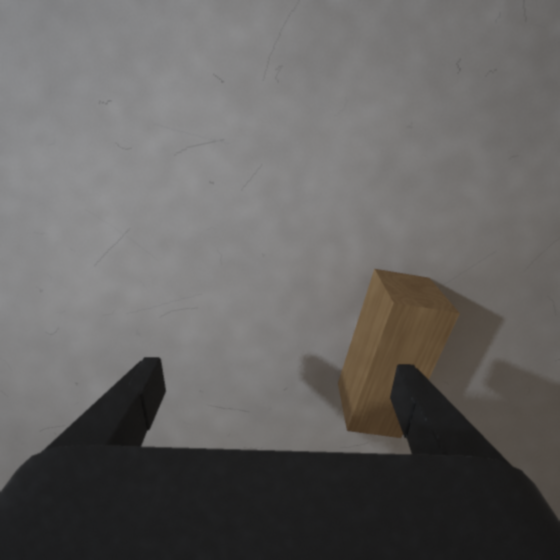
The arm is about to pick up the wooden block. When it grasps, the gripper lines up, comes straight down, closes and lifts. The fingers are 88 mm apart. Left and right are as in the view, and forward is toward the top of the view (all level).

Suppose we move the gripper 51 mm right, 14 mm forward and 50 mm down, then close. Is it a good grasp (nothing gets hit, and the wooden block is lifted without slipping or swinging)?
Yes

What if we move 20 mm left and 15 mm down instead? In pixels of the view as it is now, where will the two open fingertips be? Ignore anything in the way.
(128, 349) and (335, 355)

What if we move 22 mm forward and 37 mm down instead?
(182, 281) and (377, 287)

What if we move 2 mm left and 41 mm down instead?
(185, 317) and (364, 322)

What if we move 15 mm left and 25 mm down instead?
(148, 336) and (344, 341)
